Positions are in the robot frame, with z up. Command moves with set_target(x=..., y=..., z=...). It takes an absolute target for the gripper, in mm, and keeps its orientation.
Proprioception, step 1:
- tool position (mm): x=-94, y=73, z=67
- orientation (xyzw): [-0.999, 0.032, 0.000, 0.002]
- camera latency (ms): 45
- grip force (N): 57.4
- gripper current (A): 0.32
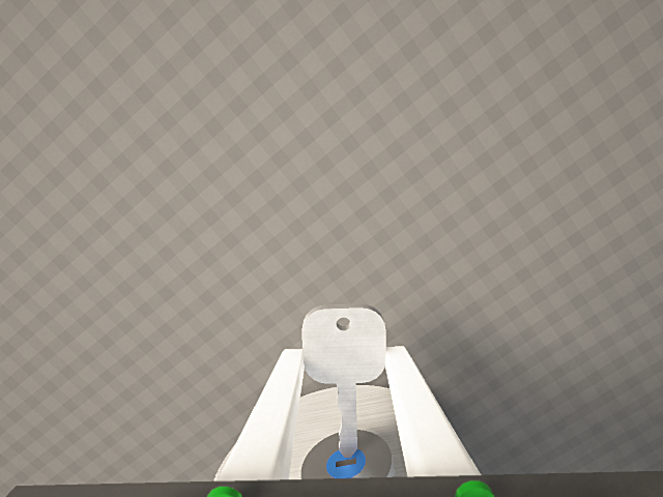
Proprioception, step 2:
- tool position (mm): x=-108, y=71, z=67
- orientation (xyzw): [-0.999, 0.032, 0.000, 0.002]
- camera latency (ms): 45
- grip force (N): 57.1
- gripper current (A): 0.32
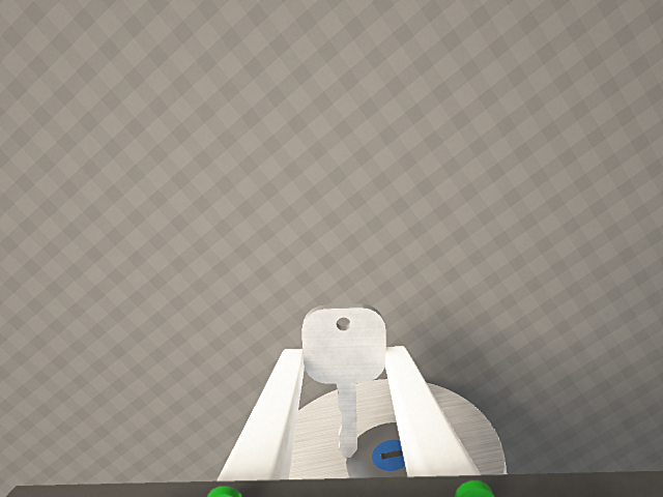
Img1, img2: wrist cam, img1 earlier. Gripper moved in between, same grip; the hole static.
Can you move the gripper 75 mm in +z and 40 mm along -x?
set_target(x=-148, y=71, z=142)
